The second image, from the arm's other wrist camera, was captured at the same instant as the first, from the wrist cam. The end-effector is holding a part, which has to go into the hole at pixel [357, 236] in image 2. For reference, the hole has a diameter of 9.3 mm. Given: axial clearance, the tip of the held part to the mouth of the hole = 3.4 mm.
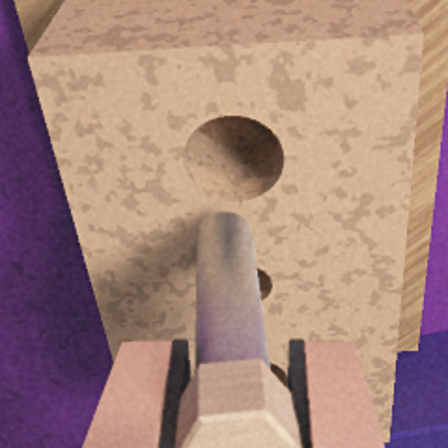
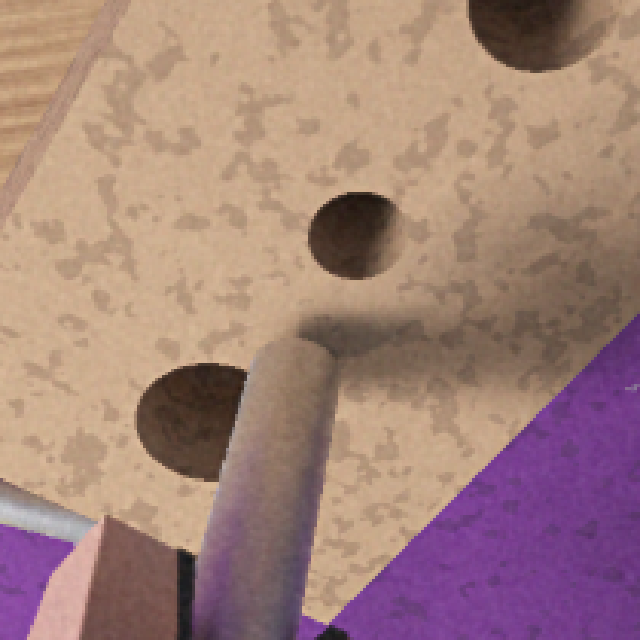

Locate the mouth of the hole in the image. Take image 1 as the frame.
(246, 285)
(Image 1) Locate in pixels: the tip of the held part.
(224, 236)
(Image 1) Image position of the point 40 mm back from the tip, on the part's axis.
(234, 405)
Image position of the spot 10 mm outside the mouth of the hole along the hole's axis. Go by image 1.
(245, 325)
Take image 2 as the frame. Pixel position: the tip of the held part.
(296, 374)
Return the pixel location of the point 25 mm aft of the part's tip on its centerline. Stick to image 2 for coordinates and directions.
(251, 573)
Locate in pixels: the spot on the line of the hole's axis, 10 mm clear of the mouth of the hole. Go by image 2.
(364, 293)
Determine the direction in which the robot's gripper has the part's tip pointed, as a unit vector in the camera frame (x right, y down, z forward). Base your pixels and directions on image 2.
[0.16, -0.66, 0.73]
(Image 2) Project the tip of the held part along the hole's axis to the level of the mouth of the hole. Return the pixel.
(295, 354)
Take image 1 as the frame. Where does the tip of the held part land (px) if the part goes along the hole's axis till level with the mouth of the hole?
(225, 223)
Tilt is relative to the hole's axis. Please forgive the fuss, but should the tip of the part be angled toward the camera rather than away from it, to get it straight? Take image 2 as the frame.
No
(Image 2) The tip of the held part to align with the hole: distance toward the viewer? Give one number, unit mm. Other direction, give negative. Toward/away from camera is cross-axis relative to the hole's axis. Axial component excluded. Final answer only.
13
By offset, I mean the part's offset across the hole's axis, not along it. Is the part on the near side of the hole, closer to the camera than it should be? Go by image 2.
No
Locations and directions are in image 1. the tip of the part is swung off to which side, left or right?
left
